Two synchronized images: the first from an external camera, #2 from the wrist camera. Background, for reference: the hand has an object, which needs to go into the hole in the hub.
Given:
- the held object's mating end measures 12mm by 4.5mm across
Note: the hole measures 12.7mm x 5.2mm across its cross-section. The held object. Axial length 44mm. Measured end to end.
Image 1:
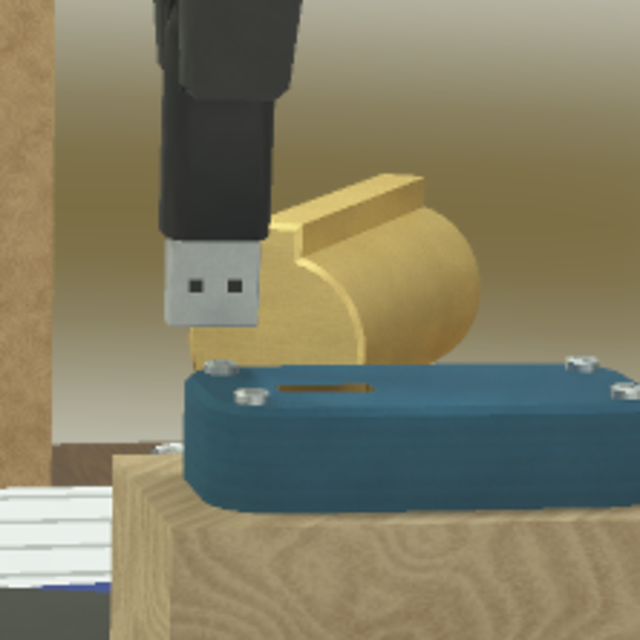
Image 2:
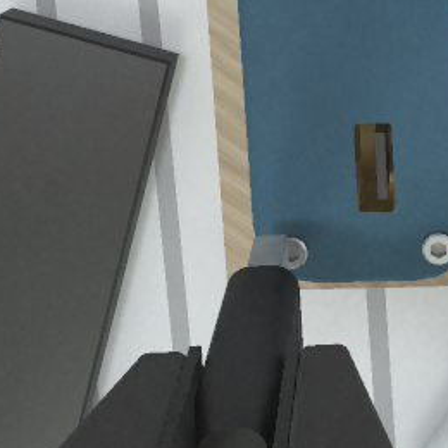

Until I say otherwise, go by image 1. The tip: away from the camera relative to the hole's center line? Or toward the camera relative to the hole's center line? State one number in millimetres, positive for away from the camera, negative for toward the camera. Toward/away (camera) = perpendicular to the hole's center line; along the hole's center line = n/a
11.1
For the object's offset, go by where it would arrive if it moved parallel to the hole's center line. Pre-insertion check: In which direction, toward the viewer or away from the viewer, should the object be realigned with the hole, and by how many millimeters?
Toward the viewer, 11.1 mm
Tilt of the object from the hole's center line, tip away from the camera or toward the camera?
away
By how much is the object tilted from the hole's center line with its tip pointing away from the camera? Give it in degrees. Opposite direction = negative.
3
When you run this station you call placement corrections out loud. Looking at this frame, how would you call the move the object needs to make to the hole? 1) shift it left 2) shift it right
2
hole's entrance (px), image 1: (325, 388)
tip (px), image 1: (211, 324)
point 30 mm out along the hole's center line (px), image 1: (332, 158)
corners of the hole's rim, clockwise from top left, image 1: (274, 385), (368, 384), (377, 391), (282, 392)
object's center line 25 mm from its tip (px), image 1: (217, 137)
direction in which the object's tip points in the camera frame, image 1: [-0.05, 0.96, 0.29]
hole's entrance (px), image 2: (374, 167)
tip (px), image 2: (273, 276)
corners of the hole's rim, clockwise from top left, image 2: (353, 124), (391, 122), (395, 211), (358, 212)
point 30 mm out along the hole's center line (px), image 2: (363, 259)
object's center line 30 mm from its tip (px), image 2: (250, 397)
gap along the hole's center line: 6.1 mm
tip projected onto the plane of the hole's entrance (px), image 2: (279, 257)
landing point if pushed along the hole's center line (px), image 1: (210, 369)
